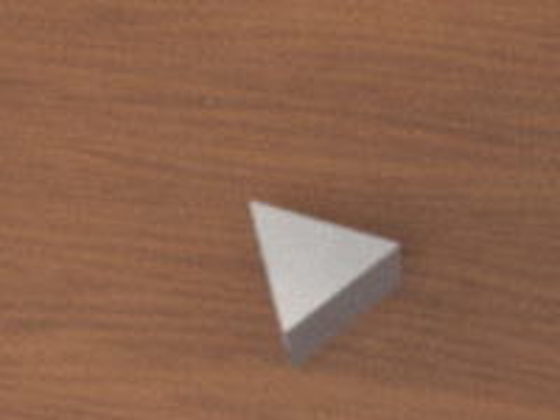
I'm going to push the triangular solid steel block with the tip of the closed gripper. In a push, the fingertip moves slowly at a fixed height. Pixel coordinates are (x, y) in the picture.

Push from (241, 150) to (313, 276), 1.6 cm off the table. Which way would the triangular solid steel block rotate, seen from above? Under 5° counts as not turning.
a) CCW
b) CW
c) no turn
a
